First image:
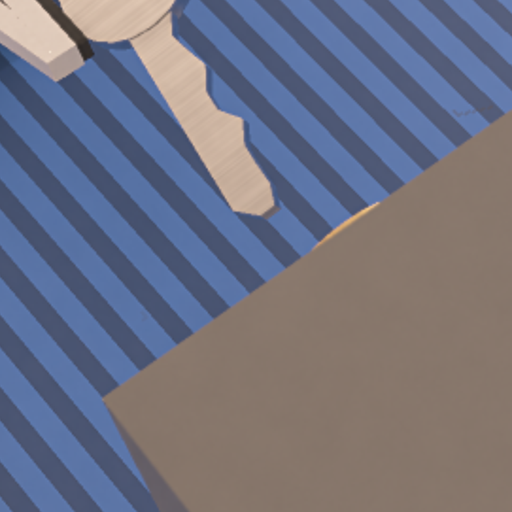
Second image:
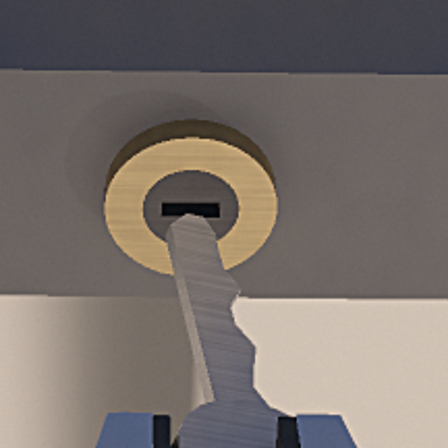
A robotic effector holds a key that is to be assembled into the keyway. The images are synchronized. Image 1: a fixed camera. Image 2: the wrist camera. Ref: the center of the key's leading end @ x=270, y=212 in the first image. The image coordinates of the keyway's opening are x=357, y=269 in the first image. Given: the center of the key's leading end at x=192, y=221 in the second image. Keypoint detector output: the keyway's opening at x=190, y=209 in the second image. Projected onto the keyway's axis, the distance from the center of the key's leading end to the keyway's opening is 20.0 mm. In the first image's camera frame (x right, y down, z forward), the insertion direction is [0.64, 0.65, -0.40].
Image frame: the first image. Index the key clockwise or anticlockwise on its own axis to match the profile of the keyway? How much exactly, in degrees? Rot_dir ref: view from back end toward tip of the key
20° anticlockwise

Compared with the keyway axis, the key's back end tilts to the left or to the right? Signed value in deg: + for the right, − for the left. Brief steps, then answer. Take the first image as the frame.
Tip at x=270, y=212
30 mm back along its center line: x=167, y=45
If it were straight, that would be at x=140, y=60
The difference has a component of 30.6 px to the right
At about 7.59 px/mm, that's 30.6 / 7.59 = 4.0 mm
Its back end leans asin(4.0 / 30) = 8° that way, so its tip points to the left
Answer: 8

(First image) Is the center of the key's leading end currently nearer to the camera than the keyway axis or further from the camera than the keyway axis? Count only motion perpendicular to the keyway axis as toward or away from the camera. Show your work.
The first image: tip at x=270, y=212, keyway at x=357, y=269
The second image: tip at x=192, y=221, keyway at x=190, y=209
Let g be the gap along the axis, d the offset away from the first image's camera, and s the offset to the right in the first image
s ≈ -3.4 mm
In the first image it looks 12.7 mm out along the axis: 0.9 g - 0.43 d = 12.7
In the second image it looks 1.5 mm out along the axis: 0.6 g - 0.77 d + 0.22 s = 1.5
Solving: g = 20.3 mm, d = 12.9 mm
Answer: further
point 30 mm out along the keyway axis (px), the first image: x=213, y=104
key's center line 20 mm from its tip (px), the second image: x=221, y=329
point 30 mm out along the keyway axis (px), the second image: x=197, y=356
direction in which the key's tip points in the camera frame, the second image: [-0.14, -0.55, 0.83]
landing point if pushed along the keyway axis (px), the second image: x=188, y=131
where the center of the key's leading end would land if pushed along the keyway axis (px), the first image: x=364, y=321

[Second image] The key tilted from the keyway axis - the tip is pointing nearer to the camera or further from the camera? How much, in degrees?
1° nearer
